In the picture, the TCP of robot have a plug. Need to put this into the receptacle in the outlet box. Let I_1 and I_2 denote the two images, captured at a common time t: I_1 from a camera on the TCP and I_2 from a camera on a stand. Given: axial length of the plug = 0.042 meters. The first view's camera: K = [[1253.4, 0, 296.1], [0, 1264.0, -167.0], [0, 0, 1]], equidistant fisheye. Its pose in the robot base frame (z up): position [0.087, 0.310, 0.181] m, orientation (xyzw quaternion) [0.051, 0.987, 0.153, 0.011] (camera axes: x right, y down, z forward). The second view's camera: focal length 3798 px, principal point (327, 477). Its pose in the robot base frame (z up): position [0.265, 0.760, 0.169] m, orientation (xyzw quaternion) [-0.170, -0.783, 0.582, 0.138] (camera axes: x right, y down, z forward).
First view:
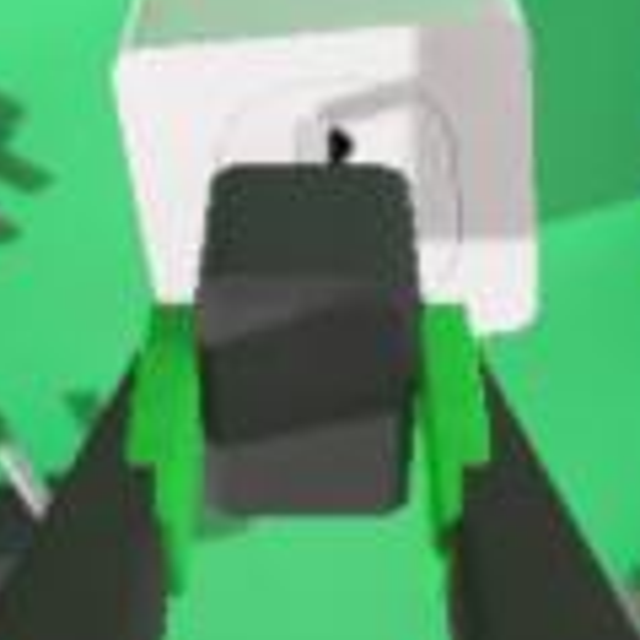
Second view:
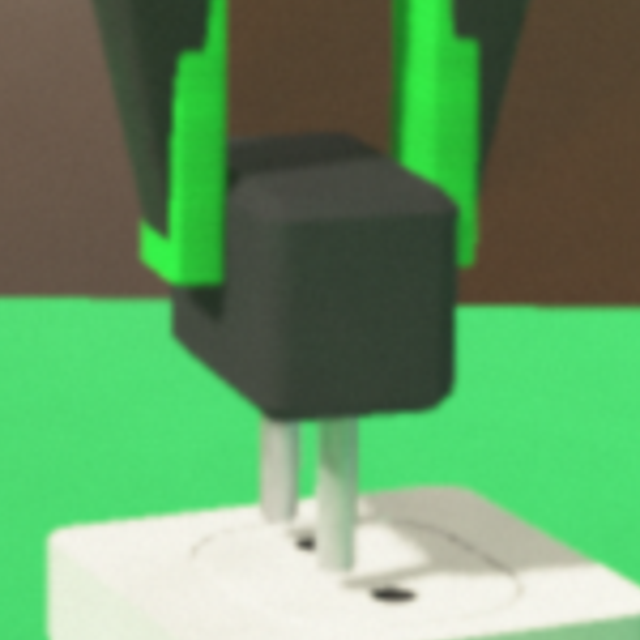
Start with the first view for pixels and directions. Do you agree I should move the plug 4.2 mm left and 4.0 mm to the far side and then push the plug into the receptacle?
Not yet. That move goes the wrong way. Twist the plug 6 degrees counterclockwise, as seen from its back end. Move the plug 4.2 mm right and 4.0 mm to the far side. Then push it straight in.
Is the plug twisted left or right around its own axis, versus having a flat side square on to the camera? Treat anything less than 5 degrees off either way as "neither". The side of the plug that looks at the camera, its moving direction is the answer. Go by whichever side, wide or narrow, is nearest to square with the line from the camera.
neither
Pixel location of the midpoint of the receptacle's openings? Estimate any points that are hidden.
(341, 206)
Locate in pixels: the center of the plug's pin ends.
(309, 191)
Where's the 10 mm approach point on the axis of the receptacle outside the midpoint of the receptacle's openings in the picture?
(343, 251)
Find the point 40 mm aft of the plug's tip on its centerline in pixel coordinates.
(308, 404)
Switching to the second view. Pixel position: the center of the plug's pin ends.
(307, 543)
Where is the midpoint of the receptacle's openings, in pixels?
(355, 570)
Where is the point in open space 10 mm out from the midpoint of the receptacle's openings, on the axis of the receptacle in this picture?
(357, 482)
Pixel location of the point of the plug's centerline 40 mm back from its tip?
(312, 186)
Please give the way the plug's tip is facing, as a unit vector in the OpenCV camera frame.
[-0.02, 0.96, 0.29]
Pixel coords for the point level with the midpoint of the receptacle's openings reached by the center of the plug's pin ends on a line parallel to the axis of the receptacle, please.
(306, 563)
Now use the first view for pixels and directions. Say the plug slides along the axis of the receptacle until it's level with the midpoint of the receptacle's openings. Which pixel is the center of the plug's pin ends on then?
(309, 182)
